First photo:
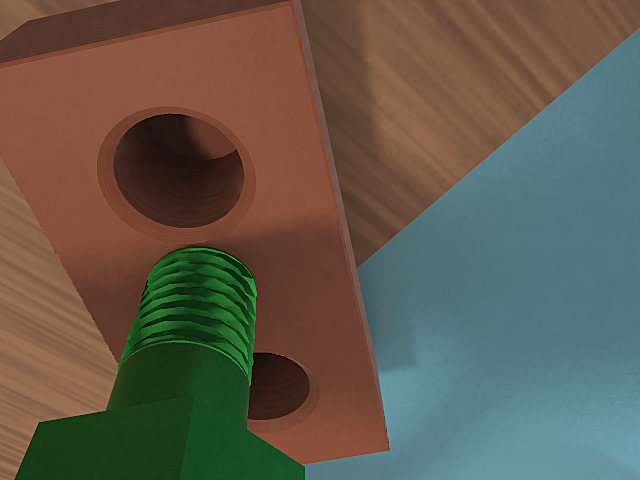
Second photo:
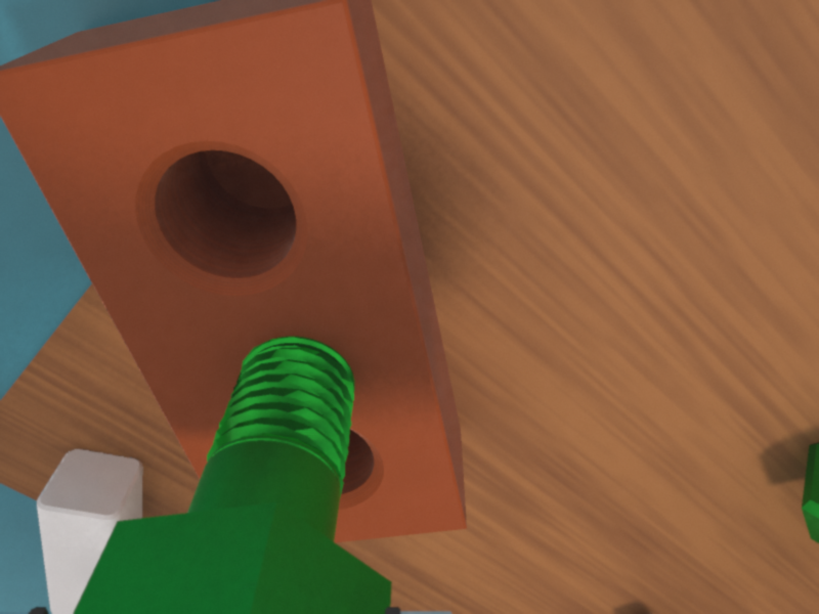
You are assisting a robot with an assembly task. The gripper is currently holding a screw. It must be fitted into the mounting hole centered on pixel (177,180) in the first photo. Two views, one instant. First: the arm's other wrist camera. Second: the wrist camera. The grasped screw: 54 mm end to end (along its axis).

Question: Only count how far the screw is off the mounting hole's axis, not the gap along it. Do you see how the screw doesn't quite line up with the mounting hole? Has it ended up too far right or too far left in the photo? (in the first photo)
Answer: It's ended up too far right.

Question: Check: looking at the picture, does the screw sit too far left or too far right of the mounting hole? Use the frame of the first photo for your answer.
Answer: Too far right

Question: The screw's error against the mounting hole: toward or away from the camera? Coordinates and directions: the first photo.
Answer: Away

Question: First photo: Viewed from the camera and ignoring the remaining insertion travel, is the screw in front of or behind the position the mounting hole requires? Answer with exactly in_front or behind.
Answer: behind

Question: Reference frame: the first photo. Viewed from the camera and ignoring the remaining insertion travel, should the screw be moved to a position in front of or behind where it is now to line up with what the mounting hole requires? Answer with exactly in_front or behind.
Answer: in_front
